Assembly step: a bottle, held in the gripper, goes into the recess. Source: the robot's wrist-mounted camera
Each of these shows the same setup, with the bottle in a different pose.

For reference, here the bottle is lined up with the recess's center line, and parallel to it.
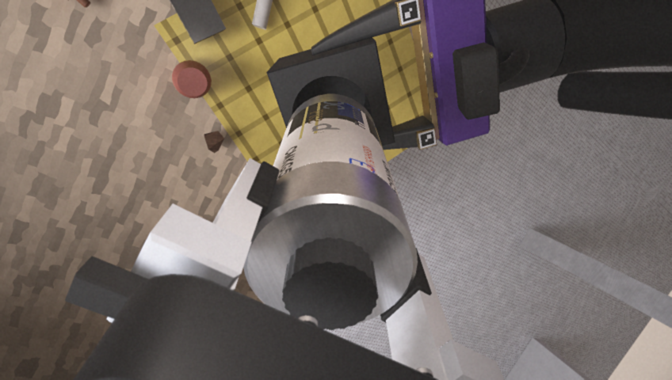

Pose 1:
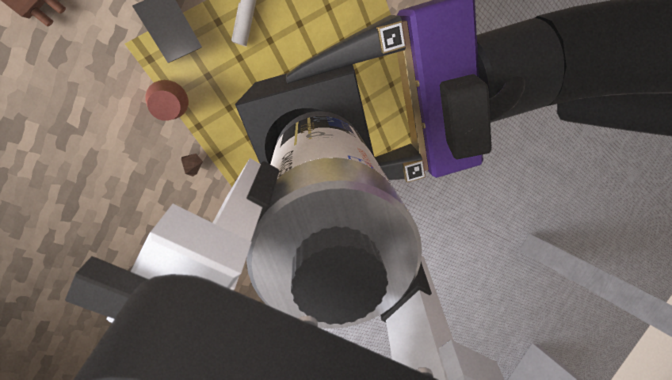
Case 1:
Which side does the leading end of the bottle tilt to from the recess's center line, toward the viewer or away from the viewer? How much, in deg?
Away, 7°

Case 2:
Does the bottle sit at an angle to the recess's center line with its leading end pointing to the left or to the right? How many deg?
Left, 4°

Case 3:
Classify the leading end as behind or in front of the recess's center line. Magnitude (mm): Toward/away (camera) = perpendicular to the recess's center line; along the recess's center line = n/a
In front, 4 mm

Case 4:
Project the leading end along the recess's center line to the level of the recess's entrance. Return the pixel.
(320,147)

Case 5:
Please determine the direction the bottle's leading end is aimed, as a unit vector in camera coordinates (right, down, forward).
[-0.09, -0.39, 0.92]

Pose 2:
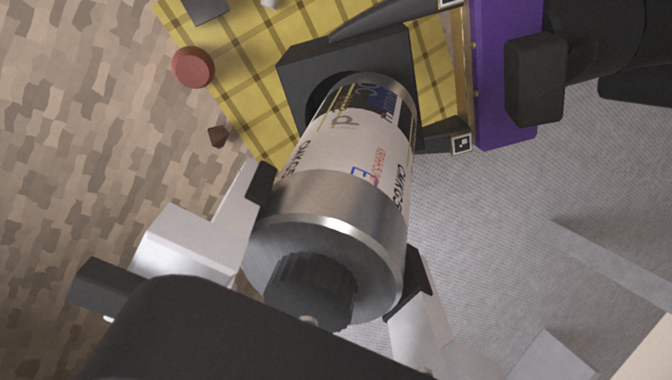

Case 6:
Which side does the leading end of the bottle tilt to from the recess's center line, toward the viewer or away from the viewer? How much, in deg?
Toward, 5°

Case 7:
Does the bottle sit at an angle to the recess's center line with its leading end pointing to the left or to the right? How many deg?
Right, 12°

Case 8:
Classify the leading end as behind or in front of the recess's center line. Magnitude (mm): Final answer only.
In front, 3 mm

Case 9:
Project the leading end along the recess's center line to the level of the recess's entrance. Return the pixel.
(368,112)

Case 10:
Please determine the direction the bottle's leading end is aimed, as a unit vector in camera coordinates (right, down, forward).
[0.22, -0.61, 0.76]
